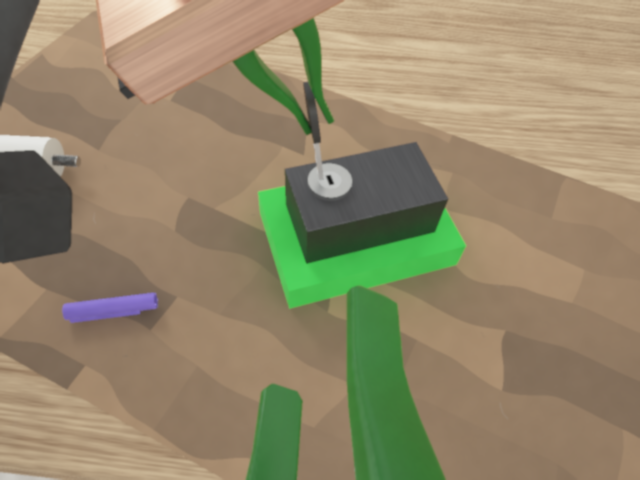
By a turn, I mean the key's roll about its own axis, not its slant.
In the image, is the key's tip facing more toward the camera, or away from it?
Away

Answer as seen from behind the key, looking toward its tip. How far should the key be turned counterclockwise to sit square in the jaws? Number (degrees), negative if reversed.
+5
